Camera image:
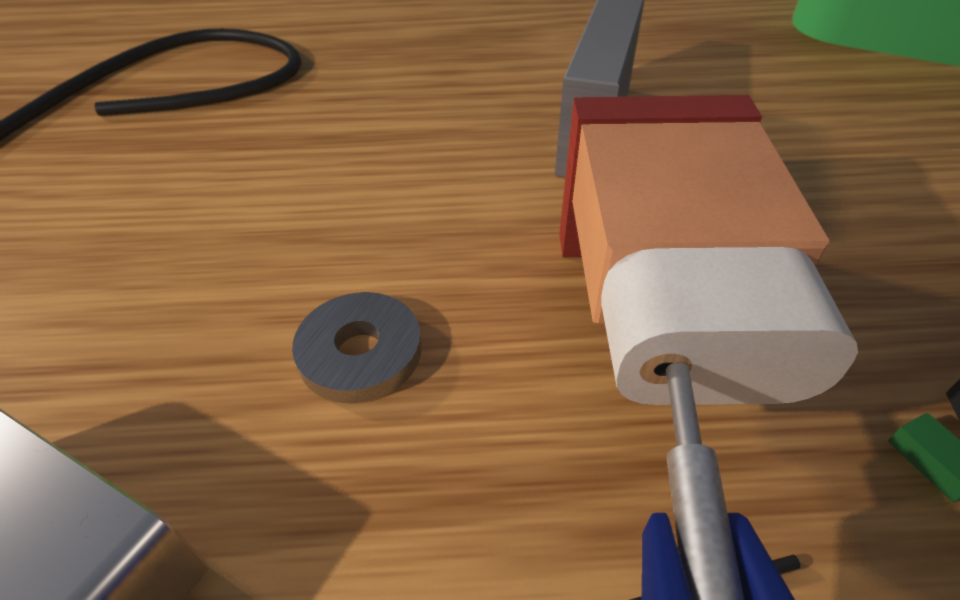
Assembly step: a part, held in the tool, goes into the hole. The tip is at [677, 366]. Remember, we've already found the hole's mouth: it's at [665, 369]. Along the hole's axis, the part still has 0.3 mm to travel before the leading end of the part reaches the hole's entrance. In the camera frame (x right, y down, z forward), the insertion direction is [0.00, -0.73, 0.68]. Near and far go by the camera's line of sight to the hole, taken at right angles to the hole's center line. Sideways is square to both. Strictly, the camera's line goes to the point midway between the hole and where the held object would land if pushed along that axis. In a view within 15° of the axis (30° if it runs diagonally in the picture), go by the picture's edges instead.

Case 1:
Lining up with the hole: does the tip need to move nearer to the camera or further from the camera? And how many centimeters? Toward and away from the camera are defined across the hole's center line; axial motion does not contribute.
further, 0.03 cm
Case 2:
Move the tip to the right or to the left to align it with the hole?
left
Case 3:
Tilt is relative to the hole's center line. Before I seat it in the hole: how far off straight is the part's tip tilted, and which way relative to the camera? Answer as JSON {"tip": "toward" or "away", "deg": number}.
{"tip": "away", "deg": 2}
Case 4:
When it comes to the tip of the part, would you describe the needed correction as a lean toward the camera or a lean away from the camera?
Toward
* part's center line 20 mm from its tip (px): [692, 467]
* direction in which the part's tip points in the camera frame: [0.10, -0.73, 0.68]
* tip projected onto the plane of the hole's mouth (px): [676, 365]
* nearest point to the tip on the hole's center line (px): [665, 370]
